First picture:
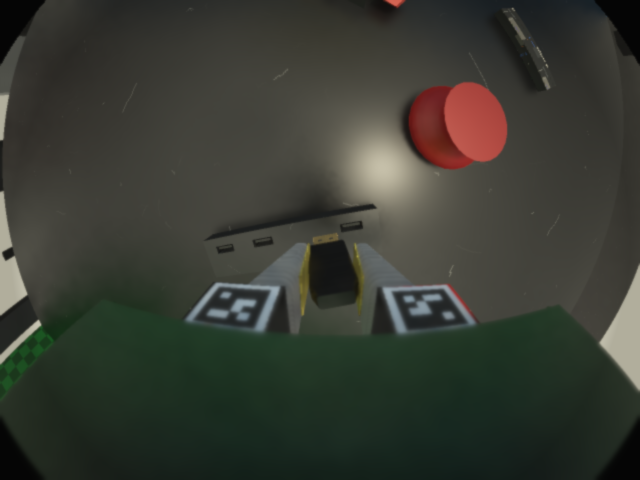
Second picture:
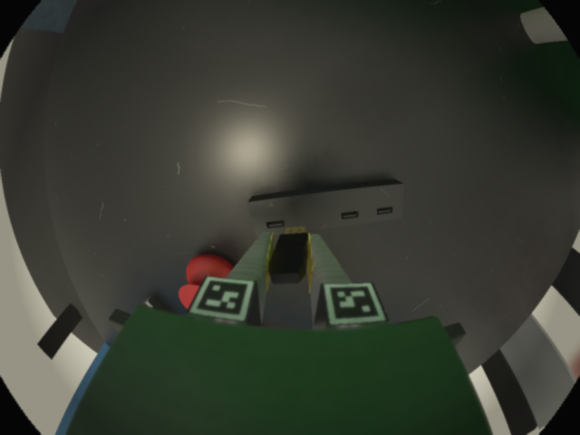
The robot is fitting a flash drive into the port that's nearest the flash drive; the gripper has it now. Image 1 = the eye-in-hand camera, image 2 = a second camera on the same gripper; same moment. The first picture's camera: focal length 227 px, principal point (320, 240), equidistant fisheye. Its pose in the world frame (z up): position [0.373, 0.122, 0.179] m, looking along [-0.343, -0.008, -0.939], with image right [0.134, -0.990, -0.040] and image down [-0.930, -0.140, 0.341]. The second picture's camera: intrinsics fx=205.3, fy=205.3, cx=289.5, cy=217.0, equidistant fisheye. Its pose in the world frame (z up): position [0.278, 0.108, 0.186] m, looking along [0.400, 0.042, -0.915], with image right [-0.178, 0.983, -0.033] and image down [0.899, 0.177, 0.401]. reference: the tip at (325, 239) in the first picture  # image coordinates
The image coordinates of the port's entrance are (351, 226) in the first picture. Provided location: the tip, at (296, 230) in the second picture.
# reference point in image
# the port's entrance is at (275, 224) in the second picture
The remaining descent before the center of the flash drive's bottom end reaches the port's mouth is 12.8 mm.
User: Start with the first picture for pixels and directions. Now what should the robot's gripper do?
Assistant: Swing the flash drive's back end 5° left and 4° toward the camera, pivoting on its tip. Move the flash drive 14.5 mm right and 0.8 mm toward the camera. Then push it straight in.
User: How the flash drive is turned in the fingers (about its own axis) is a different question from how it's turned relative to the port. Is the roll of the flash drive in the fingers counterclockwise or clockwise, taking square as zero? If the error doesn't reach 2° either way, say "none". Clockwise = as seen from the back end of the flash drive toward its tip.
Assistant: Counterclockwise
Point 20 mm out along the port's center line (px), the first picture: (355, 238)
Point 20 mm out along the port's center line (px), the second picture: (272, 238)
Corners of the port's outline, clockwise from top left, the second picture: (265, 222), (283, 220), (284, 226), (267, 228)
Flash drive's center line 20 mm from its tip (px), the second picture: (292, 245)
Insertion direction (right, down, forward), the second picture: [0.03, -0.40, 0.92]
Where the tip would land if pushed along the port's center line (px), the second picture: (296, 221)
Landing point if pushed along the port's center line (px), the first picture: (325, 231)
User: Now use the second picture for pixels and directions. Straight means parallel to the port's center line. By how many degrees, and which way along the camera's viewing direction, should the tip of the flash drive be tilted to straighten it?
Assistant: 2° toward the camera
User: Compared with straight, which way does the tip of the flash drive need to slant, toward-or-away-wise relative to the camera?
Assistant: Toward the camera
